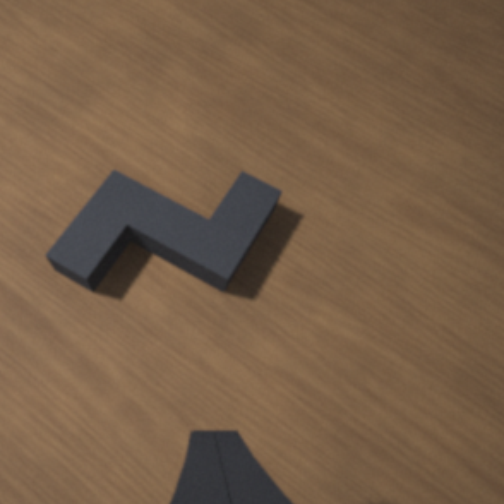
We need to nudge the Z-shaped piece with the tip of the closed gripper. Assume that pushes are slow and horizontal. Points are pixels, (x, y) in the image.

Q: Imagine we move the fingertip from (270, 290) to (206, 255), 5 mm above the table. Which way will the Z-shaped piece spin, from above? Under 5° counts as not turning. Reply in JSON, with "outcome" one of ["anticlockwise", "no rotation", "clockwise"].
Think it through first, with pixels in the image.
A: In the image, it goes mostly left.
The center of mass is at (168, 230).
The push's line passes through the center of mass.
Pushing left, through the center of mass, slides it with almost no turn.
Answer: {"outcome": "no rotation"}
